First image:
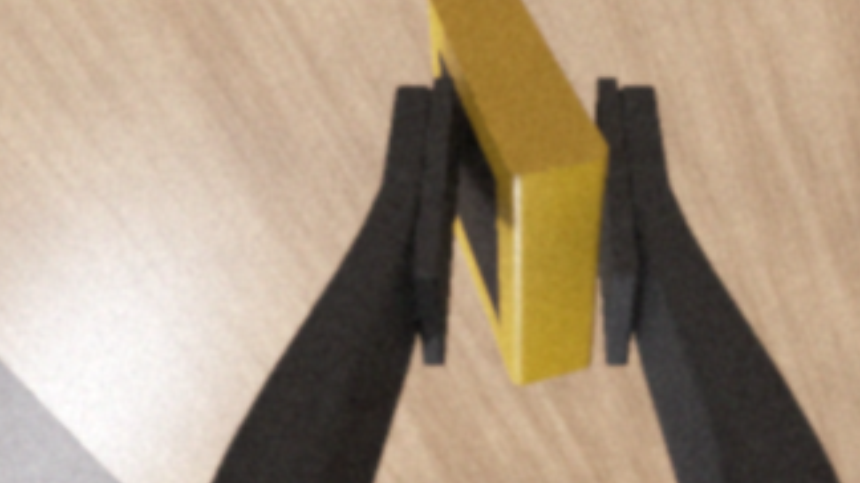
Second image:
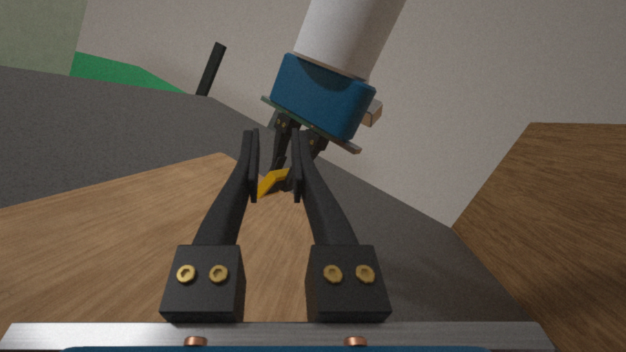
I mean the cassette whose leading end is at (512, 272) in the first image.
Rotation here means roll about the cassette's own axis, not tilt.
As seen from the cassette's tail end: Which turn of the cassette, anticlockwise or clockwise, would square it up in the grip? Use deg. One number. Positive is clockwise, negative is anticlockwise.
18
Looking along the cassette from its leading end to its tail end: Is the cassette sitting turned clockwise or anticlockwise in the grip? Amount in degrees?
Clockwise, 18°
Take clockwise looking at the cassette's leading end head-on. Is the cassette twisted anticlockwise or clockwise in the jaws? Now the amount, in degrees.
Clockwise, 18°
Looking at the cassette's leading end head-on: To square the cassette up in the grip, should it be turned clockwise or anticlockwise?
Anticlockwise
